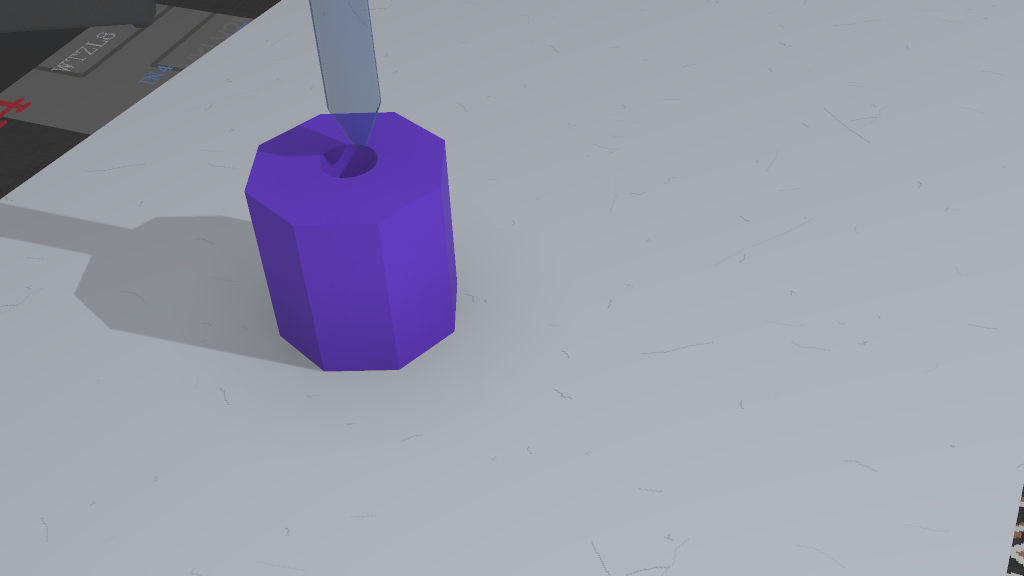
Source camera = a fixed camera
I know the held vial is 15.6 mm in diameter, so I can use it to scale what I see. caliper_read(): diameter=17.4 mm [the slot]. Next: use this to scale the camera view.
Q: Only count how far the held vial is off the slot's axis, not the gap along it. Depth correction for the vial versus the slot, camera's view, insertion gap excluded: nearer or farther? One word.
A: nearer

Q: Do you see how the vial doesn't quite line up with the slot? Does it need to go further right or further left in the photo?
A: It needs to go further left.

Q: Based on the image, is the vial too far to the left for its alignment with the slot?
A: No

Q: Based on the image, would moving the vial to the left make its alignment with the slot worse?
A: No
